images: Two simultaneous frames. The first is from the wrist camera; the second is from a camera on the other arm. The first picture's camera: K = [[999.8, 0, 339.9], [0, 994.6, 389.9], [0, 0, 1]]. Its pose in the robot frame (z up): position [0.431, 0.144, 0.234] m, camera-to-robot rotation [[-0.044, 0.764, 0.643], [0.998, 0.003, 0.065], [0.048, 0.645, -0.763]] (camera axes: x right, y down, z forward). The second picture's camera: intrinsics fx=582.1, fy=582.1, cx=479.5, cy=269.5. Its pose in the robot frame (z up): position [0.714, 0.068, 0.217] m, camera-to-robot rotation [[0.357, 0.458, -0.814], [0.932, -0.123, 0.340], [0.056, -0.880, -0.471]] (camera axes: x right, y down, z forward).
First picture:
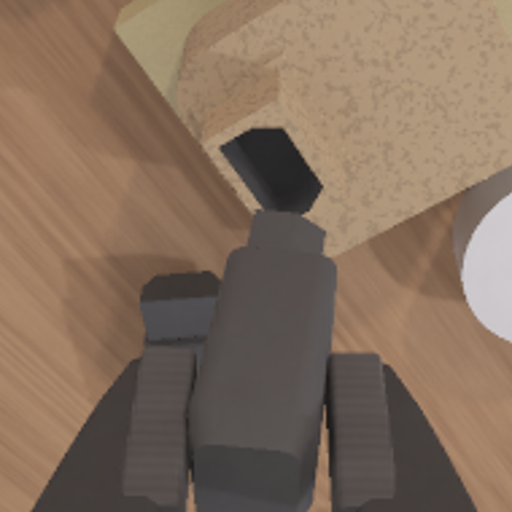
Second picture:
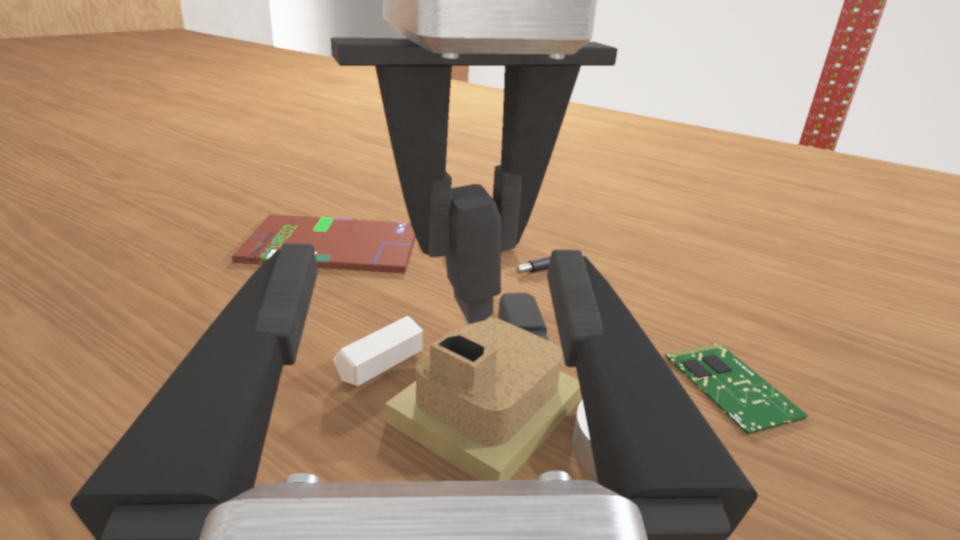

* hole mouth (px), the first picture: x=275, y=173
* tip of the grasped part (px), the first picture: x=289, y=259
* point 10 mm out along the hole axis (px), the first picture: x=275, y=200
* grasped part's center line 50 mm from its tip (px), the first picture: x=248, y=482
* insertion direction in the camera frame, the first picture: [-0.05, -0.64, 0.76]
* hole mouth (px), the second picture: x=463, y=347
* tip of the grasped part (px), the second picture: x=474, y=307
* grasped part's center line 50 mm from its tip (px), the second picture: x=470, y=200
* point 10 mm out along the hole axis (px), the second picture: x=464, y=327
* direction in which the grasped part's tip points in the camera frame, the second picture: [0.03, 0.82, 0.57]
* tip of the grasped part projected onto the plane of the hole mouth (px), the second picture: x=471, y=351
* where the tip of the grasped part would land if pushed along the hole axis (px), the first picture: x=288, y=194

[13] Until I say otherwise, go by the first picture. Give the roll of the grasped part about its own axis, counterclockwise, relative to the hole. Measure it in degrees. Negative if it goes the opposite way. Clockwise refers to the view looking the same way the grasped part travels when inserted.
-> -34

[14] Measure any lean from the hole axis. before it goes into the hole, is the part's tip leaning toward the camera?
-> yes

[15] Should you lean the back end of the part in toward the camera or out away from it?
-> toward

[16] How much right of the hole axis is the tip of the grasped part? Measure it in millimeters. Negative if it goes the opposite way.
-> 2.3

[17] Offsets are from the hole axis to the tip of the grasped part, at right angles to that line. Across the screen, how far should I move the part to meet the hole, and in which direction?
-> 2.3 mm to the left

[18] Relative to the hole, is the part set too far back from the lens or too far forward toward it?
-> Too far back from the lens, 4.2 mm.

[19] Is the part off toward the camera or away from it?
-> away
